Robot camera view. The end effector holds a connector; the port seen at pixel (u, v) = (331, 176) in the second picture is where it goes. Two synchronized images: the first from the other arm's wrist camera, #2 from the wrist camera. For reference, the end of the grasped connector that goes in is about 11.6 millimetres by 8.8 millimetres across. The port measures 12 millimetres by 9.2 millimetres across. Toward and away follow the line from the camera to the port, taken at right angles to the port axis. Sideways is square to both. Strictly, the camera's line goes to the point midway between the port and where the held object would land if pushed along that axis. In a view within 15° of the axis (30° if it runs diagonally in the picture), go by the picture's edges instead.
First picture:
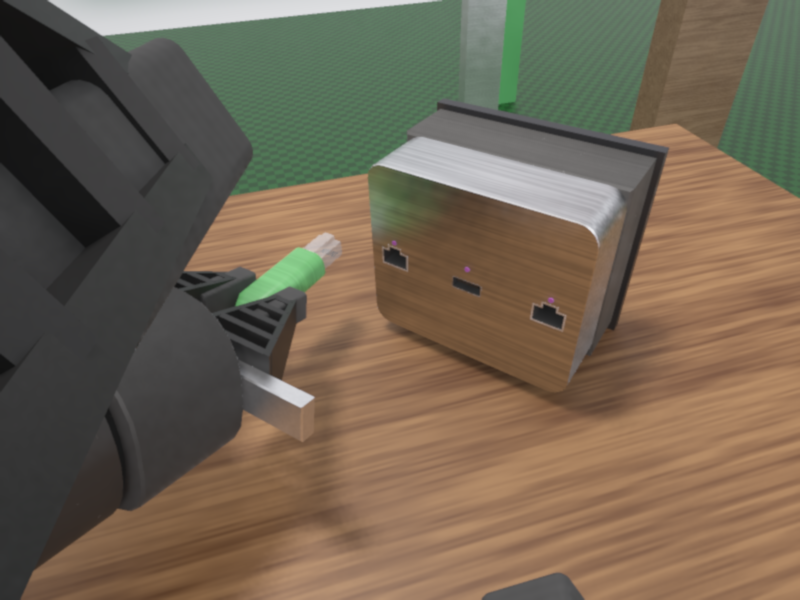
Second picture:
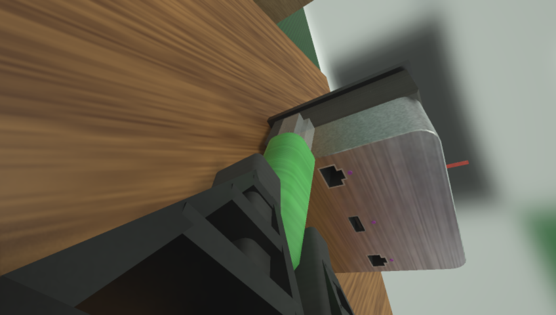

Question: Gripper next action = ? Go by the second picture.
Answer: Swing the connector's back end 2.5° toward the viewer, pivoting on its tip. Shift the connector 16.4 mm to the right and 26.5 mm away from the viewer. Then push it straight in.
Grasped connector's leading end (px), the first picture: (331, 243)
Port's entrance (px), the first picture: (395, 259)
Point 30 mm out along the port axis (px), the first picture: (352, 297)
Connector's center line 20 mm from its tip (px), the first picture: (303, 267)
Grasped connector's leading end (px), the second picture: (298, 127)
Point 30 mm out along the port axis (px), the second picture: (327, 233)
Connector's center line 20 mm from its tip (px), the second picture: (289, 162)
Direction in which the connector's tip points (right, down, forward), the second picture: [0.22, -0.64, 0.73]
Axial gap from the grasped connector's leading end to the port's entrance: 5.3 mm
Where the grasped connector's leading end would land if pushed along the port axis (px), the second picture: (300, 121)
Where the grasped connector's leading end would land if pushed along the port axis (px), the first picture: (338, 238)
